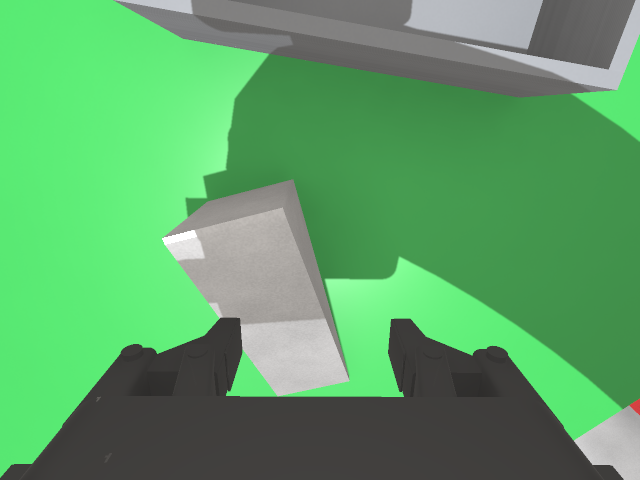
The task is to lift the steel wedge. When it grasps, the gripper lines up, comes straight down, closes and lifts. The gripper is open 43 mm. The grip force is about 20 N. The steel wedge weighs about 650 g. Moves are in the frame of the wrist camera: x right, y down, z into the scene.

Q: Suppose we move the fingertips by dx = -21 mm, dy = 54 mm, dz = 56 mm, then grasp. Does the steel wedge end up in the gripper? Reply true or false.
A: false
